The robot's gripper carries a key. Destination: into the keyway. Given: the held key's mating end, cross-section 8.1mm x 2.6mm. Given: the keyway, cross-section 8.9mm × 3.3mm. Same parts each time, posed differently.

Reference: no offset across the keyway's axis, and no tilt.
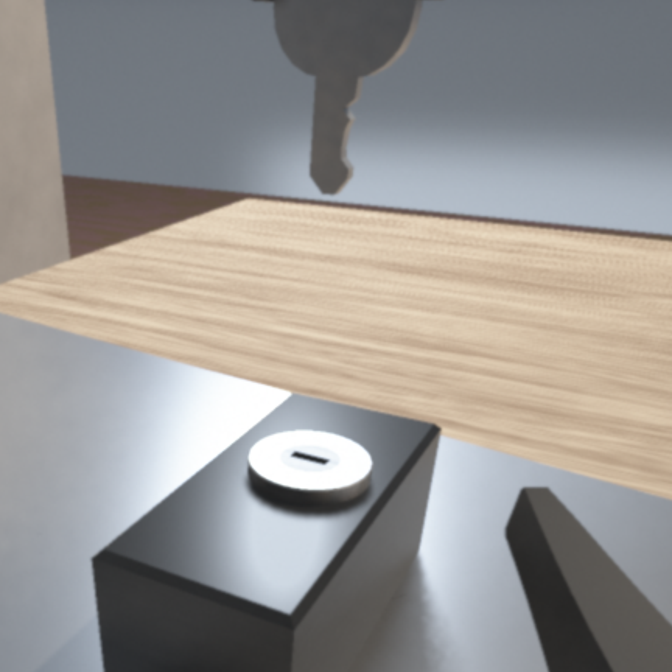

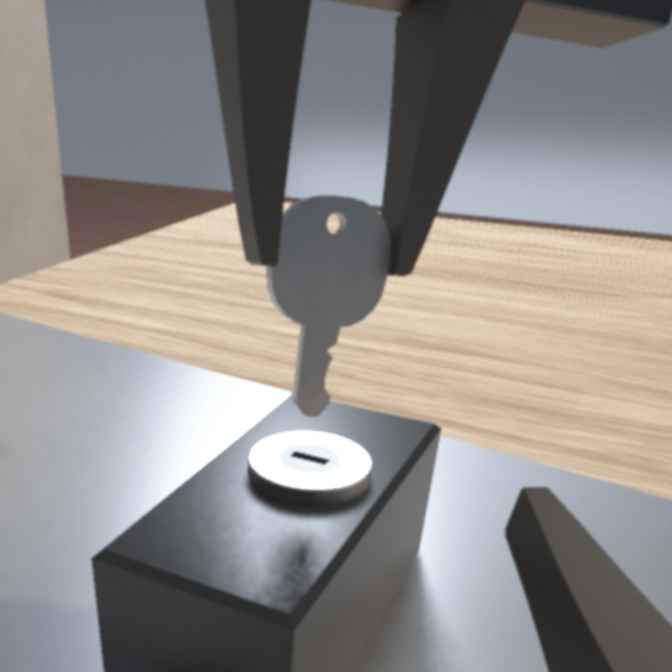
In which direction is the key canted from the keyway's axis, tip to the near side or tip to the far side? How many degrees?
Near side, 14 deg
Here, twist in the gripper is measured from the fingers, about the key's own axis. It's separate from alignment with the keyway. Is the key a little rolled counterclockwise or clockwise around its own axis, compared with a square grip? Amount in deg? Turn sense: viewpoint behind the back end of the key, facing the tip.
0 deg
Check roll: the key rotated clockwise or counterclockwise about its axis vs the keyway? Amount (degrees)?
Counterclockwise, 43 deg
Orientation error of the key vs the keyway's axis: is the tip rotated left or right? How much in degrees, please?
Left, 2 deg
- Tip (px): [310, 415]
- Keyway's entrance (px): [309, 458]

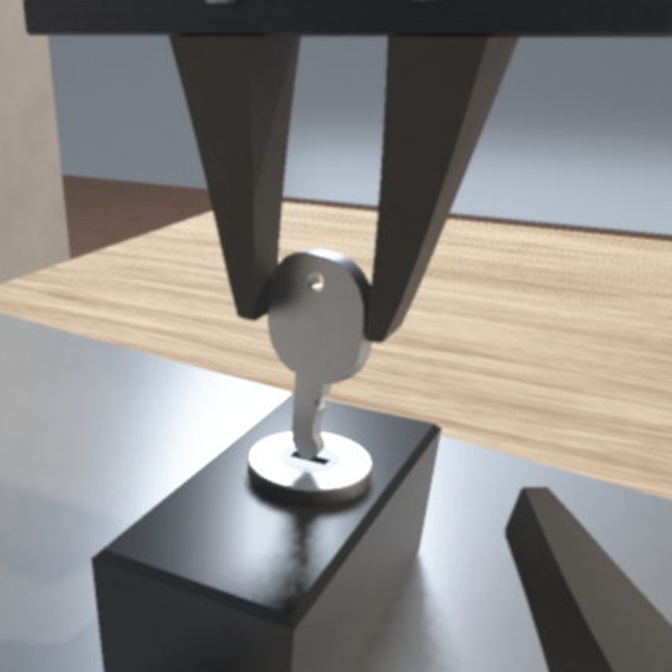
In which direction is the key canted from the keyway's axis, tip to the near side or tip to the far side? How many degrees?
0 deg
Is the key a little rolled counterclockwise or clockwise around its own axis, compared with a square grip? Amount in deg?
Clockwise, 19 deg
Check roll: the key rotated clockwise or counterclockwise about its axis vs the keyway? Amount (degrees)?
Clockwise, 19 deg
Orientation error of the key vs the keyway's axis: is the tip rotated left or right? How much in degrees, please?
0 deg
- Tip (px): [307, 456]
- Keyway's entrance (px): [309, 458]

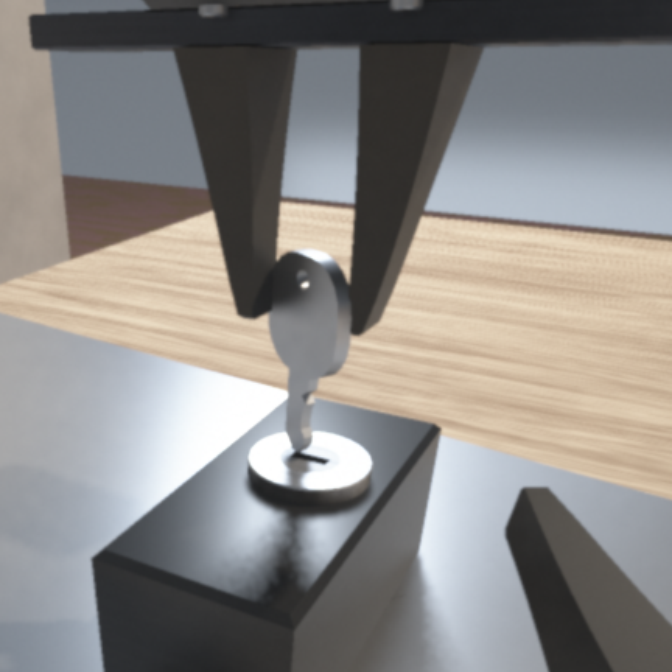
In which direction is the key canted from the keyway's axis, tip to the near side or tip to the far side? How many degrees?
0 deg
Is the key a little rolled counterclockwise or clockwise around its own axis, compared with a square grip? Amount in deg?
Clockwise, 31 deg
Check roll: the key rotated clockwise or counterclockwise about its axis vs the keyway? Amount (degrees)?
Clockwise, 31 deg
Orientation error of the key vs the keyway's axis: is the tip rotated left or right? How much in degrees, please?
0 deg
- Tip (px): [299, 449]
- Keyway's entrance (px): [309, 458]

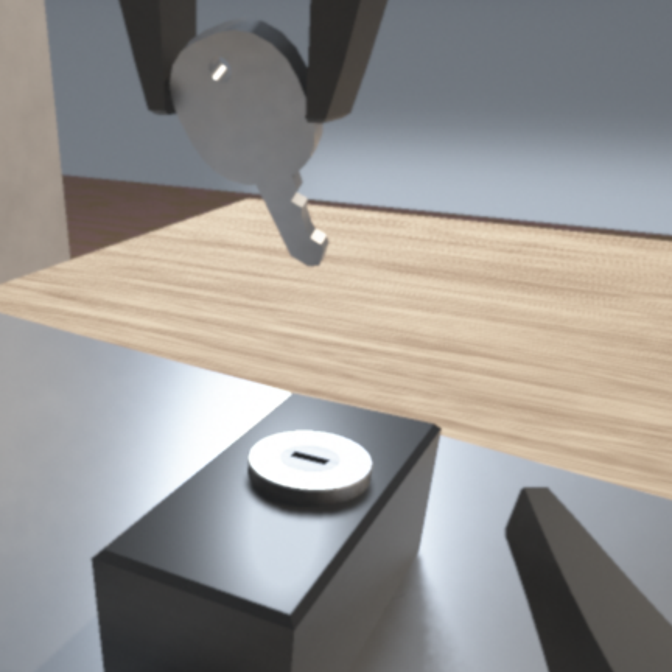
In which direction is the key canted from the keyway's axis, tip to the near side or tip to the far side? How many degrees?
Far side, 18 deg
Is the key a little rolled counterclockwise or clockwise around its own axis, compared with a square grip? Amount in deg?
0 deg
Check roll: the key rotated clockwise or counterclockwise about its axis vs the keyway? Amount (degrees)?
Clockwise, 4 deg
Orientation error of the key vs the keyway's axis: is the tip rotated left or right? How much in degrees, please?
Right, 26 deg
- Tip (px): [316, 262]
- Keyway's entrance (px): [309, 458]

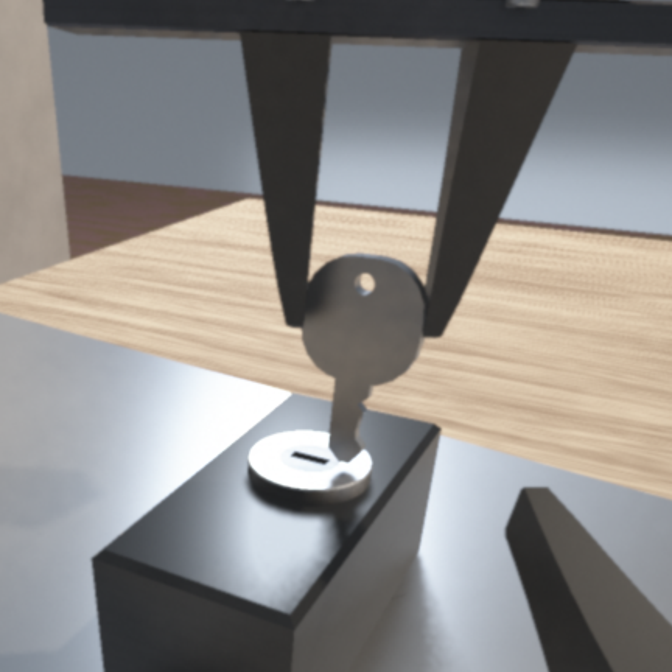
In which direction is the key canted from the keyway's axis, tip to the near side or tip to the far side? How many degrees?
Near side, 2 deg
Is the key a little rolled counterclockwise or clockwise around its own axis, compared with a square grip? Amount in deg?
Clockwise, 21 deg
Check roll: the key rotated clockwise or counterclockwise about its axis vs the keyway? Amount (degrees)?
0 deg
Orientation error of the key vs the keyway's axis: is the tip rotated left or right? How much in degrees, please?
Left, 1 deg
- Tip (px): [345, 460]
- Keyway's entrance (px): [309, 458]

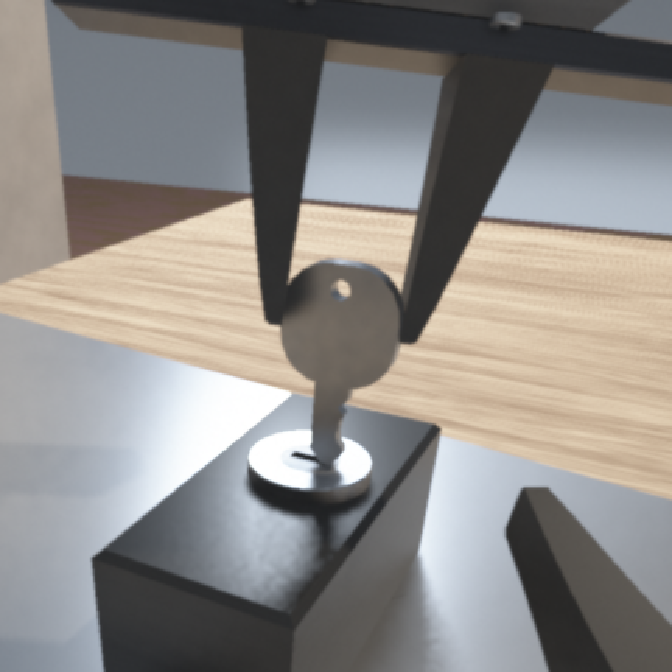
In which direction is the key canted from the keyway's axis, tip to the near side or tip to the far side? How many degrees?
0 deg
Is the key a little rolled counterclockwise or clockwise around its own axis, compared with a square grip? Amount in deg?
Clockwise, 22 deg
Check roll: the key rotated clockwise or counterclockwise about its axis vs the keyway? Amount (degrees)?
0 deg
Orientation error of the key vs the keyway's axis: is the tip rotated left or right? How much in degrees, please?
0 deg
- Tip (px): [327, 461]
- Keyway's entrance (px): [309, 458]

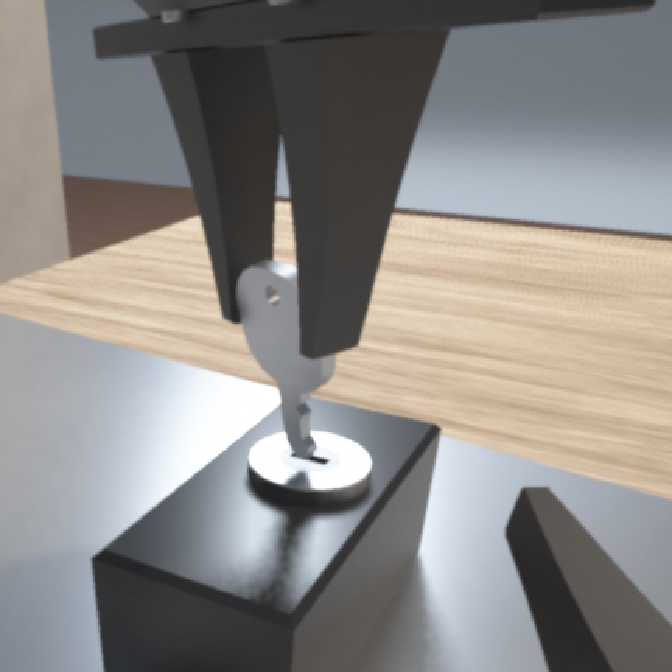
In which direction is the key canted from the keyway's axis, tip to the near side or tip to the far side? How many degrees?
Far side, 9 deg
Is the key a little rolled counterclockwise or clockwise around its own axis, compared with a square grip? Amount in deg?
Counterclockwise, 5 deg
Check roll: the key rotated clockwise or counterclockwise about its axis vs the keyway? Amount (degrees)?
Clockwise, 26 deg
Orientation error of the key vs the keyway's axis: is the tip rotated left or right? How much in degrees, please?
Right, 10 deg
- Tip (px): [304, 456]
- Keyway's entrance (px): [309, 458]
